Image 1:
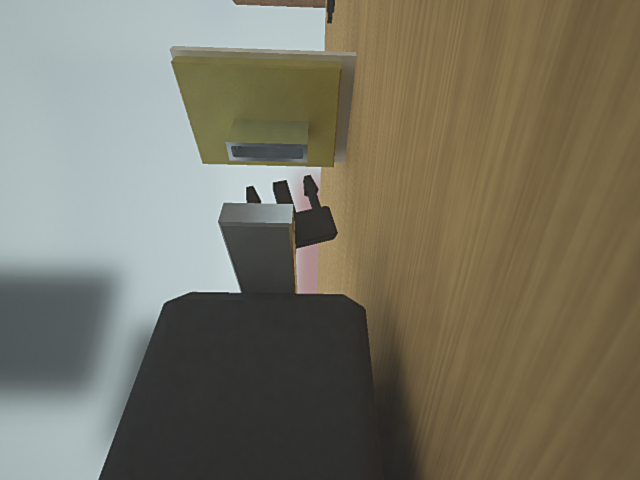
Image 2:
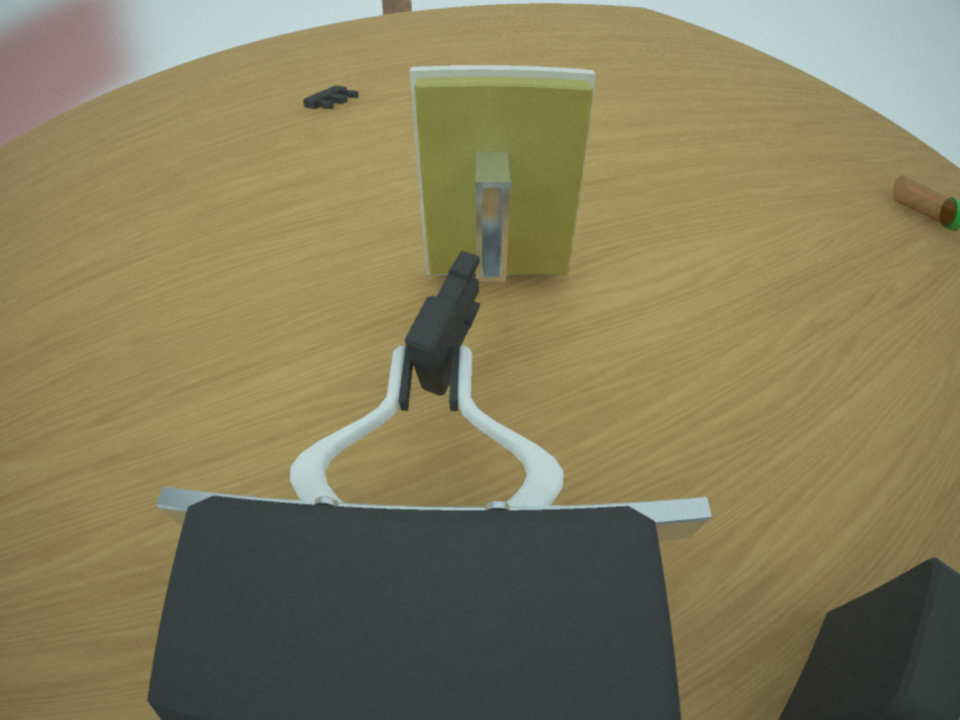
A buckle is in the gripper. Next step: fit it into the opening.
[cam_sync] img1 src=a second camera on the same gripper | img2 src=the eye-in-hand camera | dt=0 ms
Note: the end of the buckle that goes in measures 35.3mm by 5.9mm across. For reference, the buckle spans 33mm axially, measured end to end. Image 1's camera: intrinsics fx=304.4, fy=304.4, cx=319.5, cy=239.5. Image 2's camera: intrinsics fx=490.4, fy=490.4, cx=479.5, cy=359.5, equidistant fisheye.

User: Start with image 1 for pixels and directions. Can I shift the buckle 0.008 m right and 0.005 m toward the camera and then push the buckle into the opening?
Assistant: Not yet. That move goes the wrong way. Tilt the buckle's rear end 22 degrees left and 20 degrees toward the camera, pivoting on its leading end. Twist it 4 degrees counterclockwise, as seen from its rear end. Shift the buckle 0.008 m left and 0.005 m toward the camera. Then push it straight in.
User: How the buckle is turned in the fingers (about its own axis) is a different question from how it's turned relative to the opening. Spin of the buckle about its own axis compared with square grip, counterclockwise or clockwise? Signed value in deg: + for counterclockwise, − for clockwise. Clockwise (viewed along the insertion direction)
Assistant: 0
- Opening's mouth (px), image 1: (267, 152)
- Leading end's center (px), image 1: (279, 183)
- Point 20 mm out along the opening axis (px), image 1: (262, 177)
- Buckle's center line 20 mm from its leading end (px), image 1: (290, 220)
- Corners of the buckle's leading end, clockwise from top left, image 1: (246, 186), (311, 174), (309, 180), (246, 192)
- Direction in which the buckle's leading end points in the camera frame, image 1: [-0.29, -0.92, 0.26]
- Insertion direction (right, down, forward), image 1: [0.00, -0.76, 0.65]
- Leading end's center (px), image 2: (471, 281)
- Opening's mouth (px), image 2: (492, 235)
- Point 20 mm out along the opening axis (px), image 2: (493, 273)
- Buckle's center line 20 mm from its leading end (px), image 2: (444, 335)
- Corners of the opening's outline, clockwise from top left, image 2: (482, 187), (503, 187), (500, 277), (481, 277)
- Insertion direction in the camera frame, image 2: [0.00, -0.76, 0.65]
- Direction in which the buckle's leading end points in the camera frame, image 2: [0.39, -0.86, 0.33]
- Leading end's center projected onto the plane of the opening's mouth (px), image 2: (471, 251)
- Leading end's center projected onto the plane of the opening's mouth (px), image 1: (281, 164)
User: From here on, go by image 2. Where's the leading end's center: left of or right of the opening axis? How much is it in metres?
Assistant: Left, 0.007 m
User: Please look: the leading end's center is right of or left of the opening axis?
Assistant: Left
